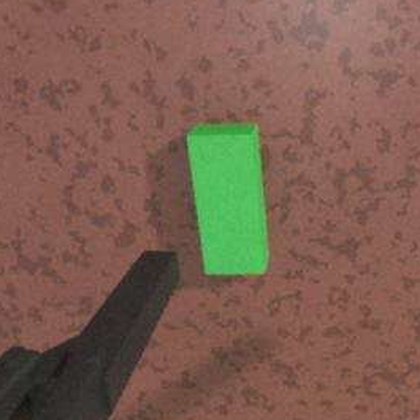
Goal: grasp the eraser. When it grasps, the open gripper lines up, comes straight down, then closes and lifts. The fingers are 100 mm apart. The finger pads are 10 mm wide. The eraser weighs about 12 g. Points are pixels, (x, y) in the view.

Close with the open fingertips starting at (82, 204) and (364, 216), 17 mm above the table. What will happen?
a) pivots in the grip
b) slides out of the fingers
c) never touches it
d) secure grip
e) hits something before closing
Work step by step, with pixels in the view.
Way in: clear.
Between the pads: nothing. They close 4 mm short of it.
Answer: c
